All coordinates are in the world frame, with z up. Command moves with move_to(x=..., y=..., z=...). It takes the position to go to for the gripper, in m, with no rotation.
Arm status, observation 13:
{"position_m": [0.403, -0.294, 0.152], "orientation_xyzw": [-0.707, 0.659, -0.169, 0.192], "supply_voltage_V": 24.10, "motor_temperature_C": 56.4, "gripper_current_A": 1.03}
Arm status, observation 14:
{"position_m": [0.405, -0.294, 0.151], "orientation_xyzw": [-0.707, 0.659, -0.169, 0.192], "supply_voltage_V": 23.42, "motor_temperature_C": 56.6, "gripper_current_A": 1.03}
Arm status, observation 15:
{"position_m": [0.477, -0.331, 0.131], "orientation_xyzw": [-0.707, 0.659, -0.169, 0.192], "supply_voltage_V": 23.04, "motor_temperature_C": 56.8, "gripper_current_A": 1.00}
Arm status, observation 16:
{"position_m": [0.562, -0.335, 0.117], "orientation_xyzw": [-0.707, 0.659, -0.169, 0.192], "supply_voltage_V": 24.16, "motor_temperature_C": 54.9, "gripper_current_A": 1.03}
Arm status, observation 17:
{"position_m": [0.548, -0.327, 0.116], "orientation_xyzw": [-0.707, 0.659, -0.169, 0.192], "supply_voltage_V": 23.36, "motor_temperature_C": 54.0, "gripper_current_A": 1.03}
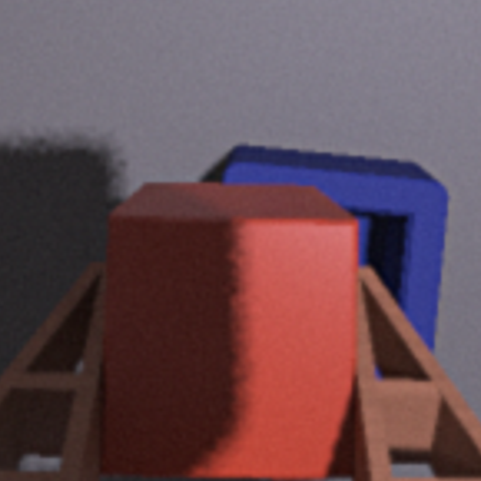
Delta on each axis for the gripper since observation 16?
[-0.014, 0.008, -0.001]
